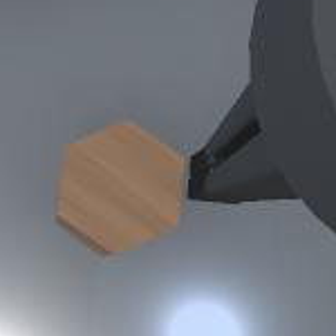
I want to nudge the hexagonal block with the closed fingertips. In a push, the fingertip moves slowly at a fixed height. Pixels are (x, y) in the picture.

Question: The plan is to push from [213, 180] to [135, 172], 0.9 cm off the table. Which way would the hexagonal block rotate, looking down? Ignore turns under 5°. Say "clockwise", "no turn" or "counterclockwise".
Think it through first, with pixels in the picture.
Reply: In the picture, it goes mostly left.
The center of mass is at [113, 193]. Projected to the push's height, it's at [109, 196].
The push's line passes above the center of mass.
Pushing left, above the center of mass, turns it counterclockwise.
Answer: counterclockwise
